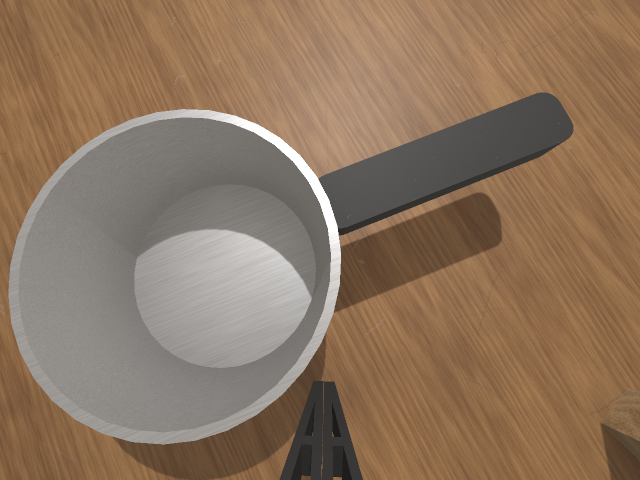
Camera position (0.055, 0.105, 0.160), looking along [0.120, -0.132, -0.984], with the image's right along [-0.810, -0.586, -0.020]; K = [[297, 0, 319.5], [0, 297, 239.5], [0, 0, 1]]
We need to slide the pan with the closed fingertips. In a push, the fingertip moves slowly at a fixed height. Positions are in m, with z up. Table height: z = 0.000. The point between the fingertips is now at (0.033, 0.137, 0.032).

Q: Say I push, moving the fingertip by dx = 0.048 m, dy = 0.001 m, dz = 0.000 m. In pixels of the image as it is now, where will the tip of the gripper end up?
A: (230, 320)

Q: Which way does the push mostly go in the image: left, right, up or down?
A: left

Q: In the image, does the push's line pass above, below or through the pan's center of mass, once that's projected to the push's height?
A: Below it

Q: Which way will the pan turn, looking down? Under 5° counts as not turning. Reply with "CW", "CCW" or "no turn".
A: CW

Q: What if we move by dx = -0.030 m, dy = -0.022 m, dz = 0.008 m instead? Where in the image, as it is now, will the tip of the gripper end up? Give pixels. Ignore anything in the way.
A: (424, 397)

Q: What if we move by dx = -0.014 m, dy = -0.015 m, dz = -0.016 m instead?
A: (369, 370)

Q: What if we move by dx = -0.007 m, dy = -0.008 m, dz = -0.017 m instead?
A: (345, 373)
